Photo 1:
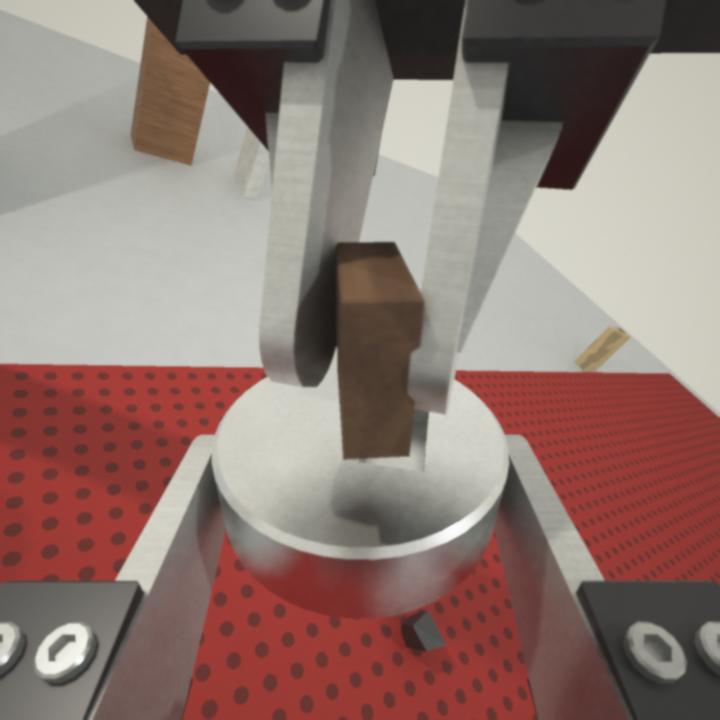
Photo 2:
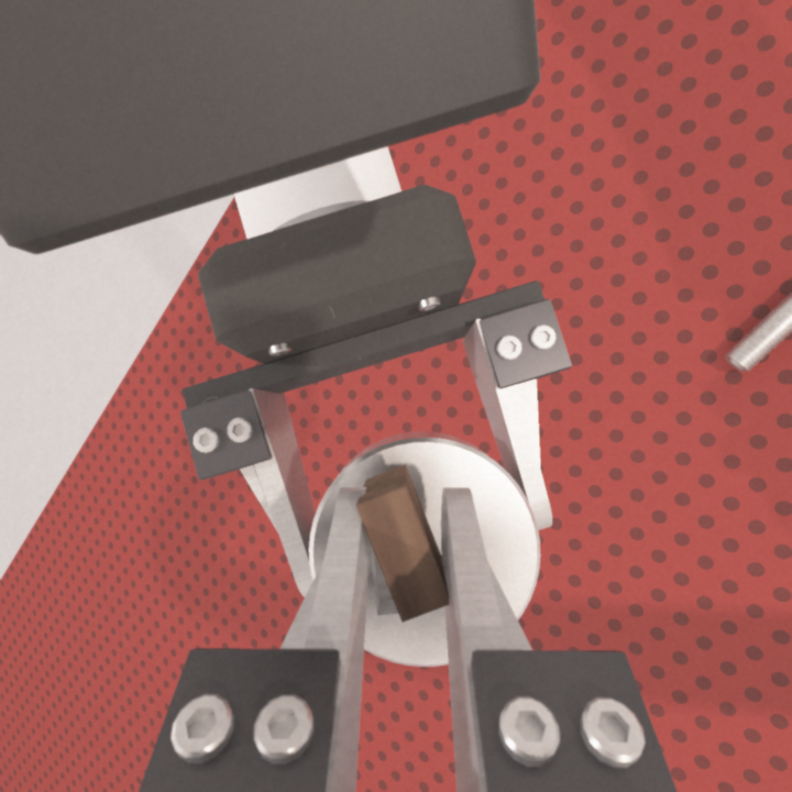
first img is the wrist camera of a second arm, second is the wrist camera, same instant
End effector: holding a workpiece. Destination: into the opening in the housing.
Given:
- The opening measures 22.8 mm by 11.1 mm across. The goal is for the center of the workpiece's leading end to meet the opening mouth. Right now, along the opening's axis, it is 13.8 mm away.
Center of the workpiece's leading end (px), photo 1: (368, 411)
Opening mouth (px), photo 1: (398, 424)
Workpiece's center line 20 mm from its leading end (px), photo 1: (372, 282)
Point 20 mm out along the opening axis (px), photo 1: (405, 330)
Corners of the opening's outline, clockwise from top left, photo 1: (378, 387), (431, 393), (423, 471), (358, 462)
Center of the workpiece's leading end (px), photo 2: (404, 517)
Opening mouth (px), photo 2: (395, 565)
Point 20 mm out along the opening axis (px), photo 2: (394, 603)
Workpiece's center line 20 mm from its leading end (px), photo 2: (403, 550)
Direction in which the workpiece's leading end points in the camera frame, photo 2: [0.02, -0.02, 1.00]
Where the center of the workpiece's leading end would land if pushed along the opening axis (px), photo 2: (404, 501)
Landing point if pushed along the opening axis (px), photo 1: (366, 478)

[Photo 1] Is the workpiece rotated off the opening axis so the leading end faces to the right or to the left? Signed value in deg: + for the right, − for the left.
0

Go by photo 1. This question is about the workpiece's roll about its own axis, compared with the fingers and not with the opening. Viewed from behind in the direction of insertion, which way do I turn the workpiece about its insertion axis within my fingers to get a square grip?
Clockwise

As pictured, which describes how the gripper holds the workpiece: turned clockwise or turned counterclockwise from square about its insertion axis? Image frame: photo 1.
It's held turned counterclockwise from square.

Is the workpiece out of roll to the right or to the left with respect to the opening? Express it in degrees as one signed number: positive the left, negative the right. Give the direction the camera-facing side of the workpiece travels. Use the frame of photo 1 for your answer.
-15

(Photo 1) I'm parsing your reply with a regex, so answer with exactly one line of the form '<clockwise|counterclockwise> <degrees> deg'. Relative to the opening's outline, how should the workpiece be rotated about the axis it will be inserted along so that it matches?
clockwise 15 deg

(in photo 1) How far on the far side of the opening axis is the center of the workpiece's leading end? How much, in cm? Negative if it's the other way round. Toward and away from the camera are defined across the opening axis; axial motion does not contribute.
-1.43

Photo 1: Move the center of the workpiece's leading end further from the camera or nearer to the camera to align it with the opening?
Further

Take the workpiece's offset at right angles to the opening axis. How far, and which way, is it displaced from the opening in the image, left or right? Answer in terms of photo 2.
1.5 mm right
